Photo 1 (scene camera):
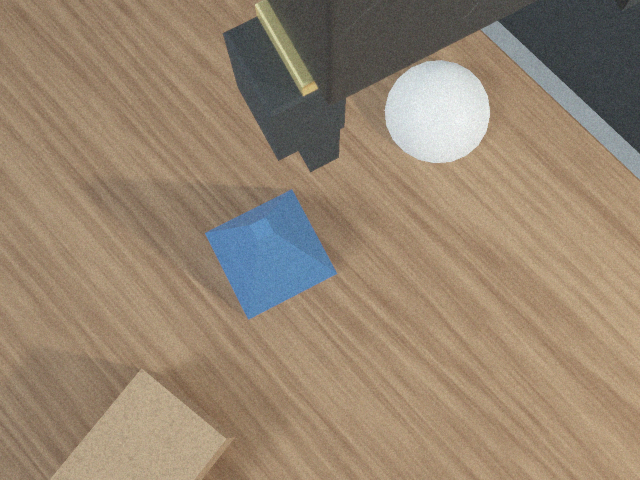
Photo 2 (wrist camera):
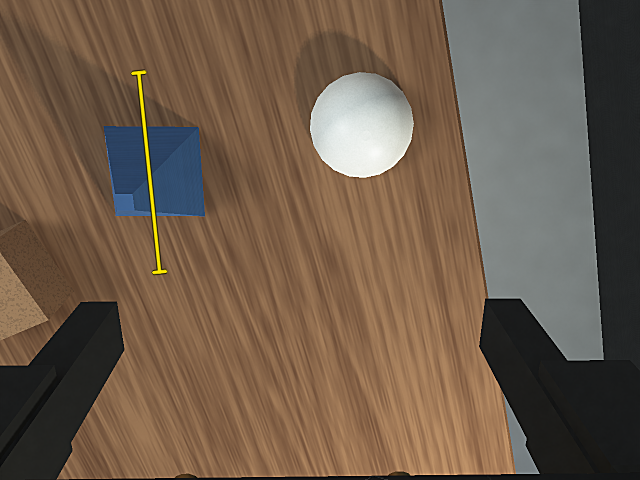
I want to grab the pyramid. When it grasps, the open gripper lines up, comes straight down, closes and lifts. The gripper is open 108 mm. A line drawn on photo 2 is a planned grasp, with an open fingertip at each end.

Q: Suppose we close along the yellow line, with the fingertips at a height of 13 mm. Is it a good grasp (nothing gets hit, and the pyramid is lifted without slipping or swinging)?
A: Yes.
